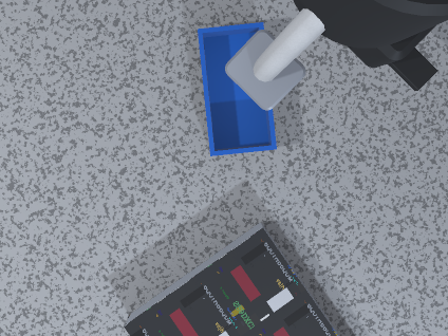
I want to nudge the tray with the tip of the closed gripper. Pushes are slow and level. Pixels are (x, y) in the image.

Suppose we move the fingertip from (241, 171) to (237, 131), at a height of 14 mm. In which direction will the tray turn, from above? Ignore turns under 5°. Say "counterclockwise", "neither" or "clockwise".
neither
